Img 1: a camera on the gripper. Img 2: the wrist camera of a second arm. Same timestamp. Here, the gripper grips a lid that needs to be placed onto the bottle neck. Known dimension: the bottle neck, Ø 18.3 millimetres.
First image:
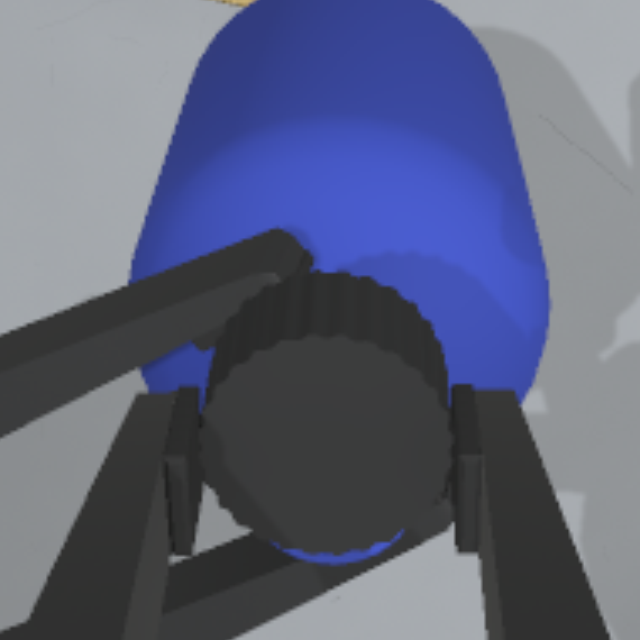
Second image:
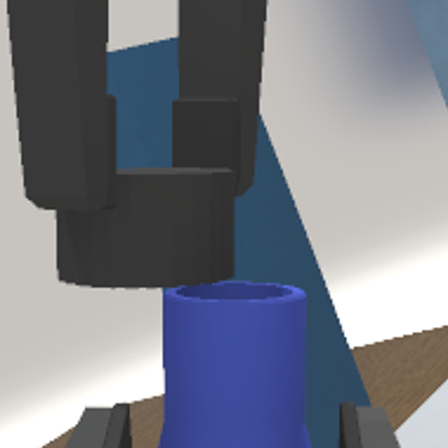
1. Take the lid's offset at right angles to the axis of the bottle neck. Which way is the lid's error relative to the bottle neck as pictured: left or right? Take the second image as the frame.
Left
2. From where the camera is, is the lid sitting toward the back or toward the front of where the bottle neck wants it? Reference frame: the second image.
back
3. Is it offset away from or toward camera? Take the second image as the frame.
Away
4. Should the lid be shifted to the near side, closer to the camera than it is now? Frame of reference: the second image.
Yes
